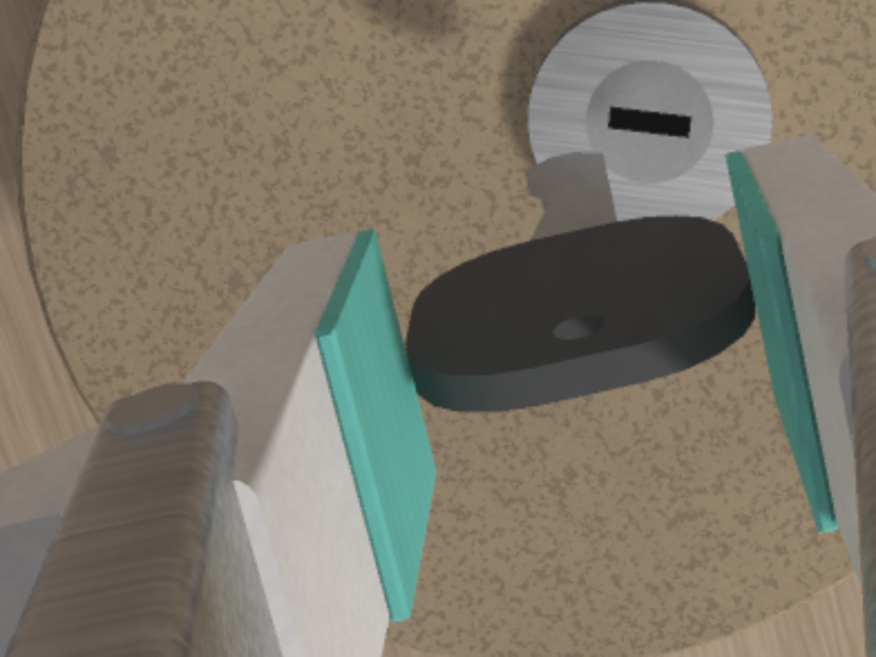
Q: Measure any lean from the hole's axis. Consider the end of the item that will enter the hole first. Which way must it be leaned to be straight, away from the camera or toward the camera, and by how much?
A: Toward the camera, 2°

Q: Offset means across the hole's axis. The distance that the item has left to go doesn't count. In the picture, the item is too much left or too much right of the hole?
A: Too much left

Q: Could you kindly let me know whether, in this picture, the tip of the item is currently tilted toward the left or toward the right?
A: The tip is tilted toward the left.

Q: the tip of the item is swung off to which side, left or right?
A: left

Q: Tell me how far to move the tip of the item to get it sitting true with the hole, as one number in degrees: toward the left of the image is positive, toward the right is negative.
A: -5°

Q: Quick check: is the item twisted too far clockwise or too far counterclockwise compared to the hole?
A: counterclockwise

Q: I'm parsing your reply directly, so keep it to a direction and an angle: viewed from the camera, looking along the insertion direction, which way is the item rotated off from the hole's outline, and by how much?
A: counterclockwise 19°

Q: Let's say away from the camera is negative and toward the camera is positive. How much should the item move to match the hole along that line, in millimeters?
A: +2.5 mm
